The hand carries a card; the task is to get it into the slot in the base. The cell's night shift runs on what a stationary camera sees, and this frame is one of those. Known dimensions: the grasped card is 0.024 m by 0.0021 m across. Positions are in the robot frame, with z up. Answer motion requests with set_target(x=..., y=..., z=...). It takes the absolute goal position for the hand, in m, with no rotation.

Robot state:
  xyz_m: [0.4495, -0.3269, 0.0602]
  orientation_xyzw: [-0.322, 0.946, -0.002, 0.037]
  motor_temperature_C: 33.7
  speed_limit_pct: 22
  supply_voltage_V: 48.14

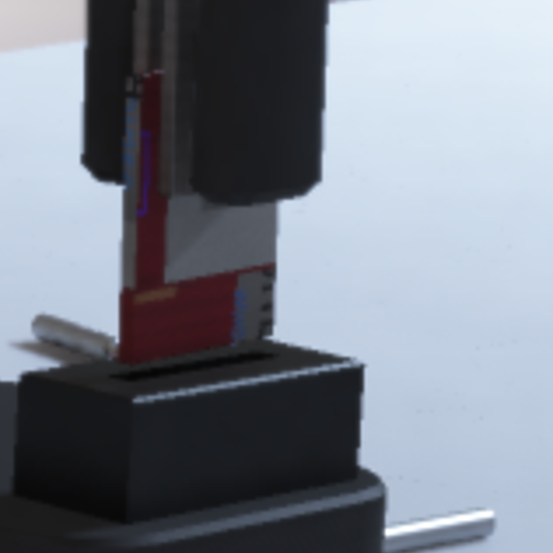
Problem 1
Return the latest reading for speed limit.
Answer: 22%
